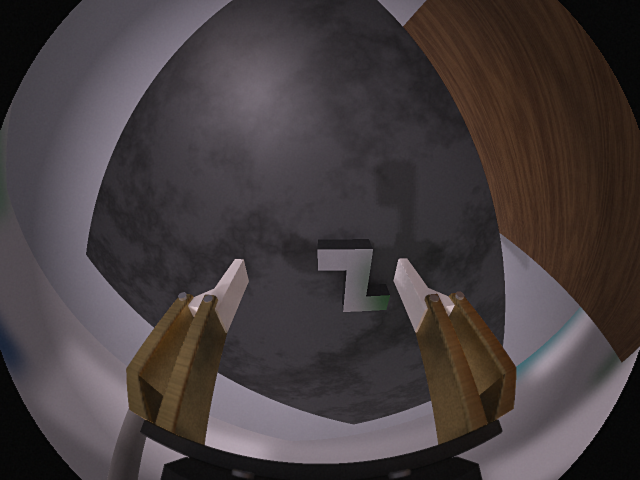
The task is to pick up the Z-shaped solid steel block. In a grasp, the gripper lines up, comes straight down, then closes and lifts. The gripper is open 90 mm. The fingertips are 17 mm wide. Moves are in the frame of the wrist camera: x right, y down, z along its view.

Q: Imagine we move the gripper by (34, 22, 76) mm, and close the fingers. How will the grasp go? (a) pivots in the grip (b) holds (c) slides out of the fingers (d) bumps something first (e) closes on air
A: b

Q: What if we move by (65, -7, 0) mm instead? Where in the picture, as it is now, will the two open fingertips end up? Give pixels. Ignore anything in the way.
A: (356, 259) and (476, 255)

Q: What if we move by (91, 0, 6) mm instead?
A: (393, 269) and (492, 263)

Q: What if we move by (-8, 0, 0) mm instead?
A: (233, 270) and (382, 270)

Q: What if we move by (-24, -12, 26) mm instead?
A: (228, 248) and (350, 248)
